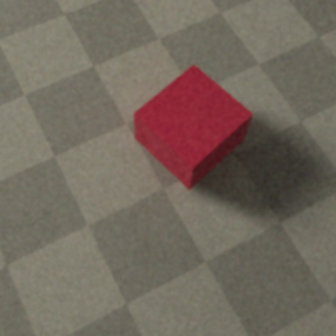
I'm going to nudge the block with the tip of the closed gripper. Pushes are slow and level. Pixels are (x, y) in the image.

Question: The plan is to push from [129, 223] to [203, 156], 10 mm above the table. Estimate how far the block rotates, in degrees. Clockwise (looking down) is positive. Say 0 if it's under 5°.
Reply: -38
